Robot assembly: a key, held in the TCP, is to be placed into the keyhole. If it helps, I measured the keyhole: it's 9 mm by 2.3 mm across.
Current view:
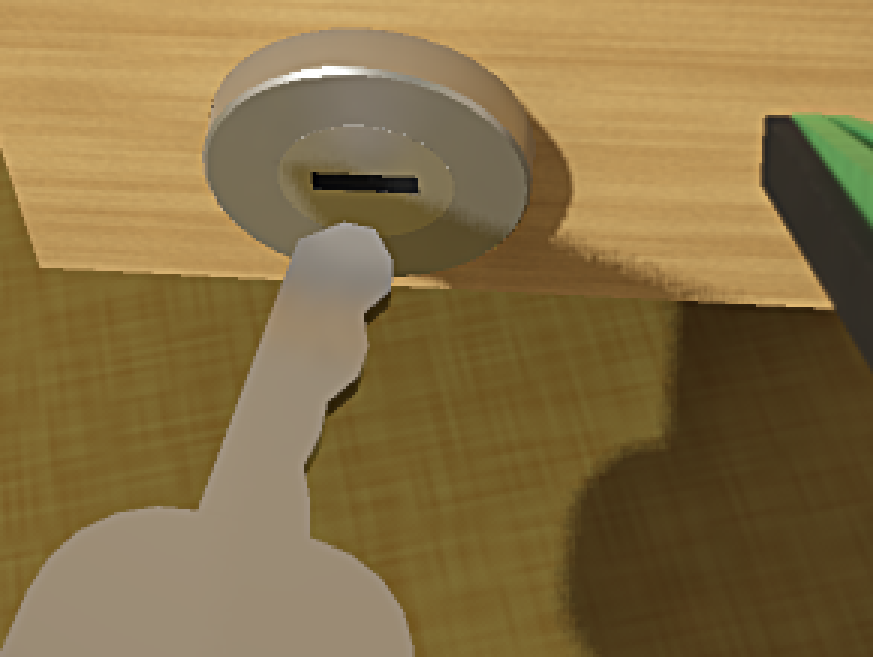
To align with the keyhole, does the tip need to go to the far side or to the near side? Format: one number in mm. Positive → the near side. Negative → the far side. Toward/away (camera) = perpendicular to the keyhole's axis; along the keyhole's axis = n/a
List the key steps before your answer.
Tip at (359,233), keyhole at (365,182)
Gap along the axis ≈ 4.1 mm
Pushed straight in, it lands at (364,194)
Its miss has a component of 11.7 px to the far side
Scale that way ≈ 7.33 px/mm
Offset = 11.7 / 7.33 = 1.6 mm
So: 1.6

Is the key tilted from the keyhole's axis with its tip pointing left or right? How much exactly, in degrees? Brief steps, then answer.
Tip at (359,233)
30 mm back along its center line: (255,536)
If it were straight, that would be at (313,567)
The difference has a component of 61.3 px left
At about 13.99 px/mm, that's 61.3 / 13.99 = 4.4 mm
Its rear end leans asin(4.4 / 30) = 8° that way, so its tip points right
So: right, 8°

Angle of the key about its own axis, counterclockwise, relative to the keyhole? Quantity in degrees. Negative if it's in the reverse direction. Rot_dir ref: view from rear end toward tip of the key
-5

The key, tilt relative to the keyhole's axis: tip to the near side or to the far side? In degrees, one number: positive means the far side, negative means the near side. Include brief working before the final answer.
If it were straight, the key would be seen about 54° from end-on
It's seen about 49° from end-on
Its rear end leans 54 - 49 = 5° to the near side, so its tip points to the far side
So: 5

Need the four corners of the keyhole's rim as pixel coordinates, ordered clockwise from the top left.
(311,171), (418,176), (419,193), (313,188)
